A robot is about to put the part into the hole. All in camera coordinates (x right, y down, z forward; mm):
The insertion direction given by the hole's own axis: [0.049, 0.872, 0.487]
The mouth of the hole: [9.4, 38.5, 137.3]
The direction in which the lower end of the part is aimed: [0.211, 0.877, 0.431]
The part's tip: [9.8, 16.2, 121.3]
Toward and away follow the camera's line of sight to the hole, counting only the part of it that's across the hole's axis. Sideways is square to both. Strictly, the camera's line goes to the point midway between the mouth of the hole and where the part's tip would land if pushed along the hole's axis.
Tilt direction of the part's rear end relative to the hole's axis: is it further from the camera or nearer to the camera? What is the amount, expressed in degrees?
Further, 2°
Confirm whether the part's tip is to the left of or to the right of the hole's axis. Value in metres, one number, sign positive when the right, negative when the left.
0.0019
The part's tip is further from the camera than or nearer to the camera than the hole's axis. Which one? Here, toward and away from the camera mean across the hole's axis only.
Nearer
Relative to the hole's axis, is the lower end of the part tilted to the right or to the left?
Right
